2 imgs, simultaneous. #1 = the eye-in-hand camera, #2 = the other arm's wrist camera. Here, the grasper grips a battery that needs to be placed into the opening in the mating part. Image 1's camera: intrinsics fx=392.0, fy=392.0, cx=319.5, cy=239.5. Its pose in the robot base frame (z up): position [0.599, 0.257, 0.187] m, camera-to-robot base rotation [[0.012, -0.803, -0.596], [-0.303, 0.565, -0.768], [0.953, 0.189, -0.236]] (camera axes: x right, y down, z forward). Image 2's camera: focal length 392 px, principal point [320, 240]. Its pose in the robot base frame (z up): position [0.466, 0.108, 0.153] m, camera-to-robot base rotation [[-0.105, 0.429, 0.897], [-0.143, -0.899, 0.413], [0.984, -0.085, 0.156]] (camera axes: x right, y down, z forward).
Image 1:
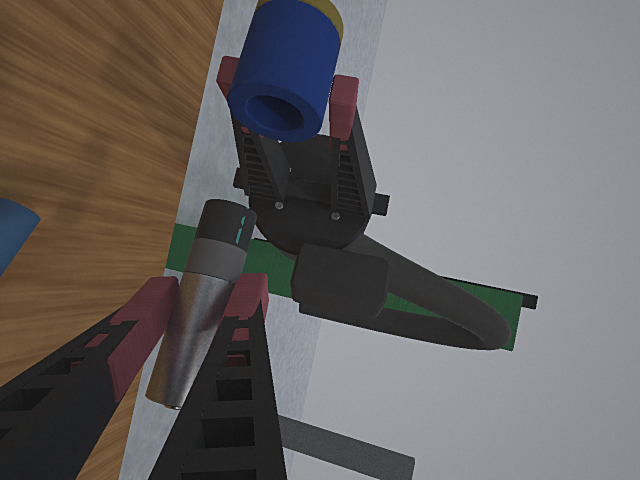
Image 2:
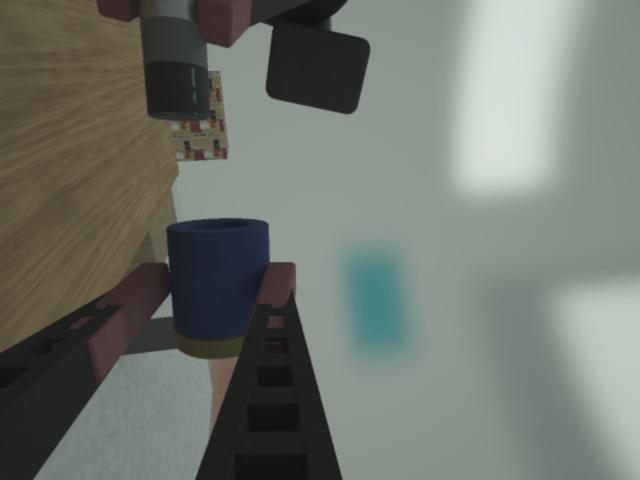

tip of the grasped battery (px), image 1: [231, 209]
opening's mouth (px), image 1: [274, 115]
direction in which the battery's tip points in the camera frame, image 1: [0.20, -0.94, 0.28]
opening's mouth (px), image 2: [218, 224]
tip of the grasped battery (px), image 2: [180, 118]
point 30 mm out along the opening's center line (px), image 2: [212, 108]
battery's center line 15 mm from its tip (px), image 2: [175, 51]
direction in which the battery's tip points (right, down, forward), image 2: [0.00, 0.98, 0.19]
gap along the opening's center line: 27 mm
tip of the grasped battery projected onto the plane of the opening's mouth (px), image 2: [187, 228]
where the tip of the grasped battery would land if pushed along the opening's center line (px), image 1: [256, 125]

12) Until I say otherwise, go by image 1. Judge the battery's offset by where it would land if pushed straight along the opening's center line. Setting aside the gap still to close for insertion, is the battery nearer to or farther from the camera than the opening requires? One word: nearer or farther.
farther

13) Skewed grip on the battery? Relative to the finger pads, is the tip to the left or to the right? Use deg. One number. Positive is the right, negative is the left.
14
